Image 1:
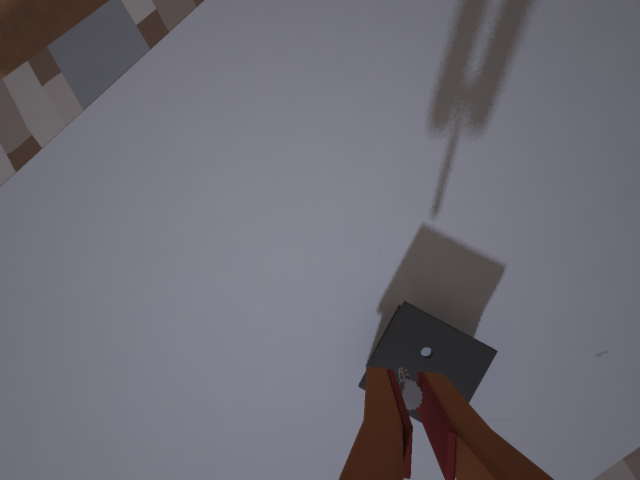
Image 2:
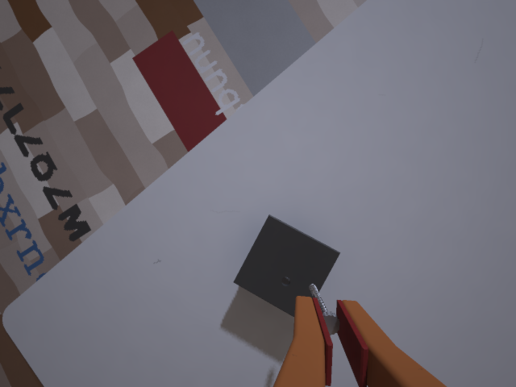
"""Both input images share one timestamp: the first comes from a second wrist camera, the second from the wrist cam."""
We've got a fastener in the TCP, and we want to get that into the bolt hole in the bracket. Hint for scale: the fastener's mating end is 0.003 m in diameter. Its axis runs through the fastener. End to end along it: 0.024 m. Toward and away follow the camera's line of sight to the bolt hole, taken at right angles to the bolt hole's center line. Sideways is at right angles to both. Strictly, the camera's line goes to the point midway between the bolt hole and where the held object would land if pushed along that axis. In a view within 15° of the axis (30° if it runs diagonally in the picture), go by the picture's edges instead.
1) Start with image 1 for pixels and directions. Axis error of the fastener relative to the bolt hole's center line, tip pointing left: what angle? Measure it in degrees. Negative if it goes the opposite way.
-1

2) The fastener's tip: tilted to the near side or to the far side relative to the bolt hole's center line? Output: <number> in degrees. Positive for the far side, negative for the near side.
10

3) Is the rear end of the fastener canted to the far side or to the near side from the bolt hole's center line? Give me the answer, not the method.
near side
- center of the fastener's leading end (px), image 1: (402, 371)
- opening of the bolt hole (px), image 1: (426, 352)
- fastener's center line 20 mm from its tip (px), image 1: (407, 390)
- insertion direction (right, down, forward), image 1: [0.10, 0.01, 1.00]
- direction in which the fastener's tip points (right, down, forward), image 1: [0.20, 0.16, 0.97]
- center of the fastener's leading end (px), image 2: (312, 287)
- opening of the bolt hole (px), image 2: (285, 281)
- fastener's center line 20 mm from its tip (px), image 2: (326, 317)
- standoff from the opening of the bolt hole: 12.1 mm
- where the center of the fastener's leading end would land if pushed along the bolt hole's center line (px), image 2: (309, 277)
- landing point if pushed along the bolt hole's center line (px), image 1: (397, 357)

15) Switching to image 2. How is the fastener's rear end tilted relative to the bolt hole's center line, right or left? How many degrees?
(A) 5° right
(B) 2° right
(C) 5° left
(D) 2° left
A

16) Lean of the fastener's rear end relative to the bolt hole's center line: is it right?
yes
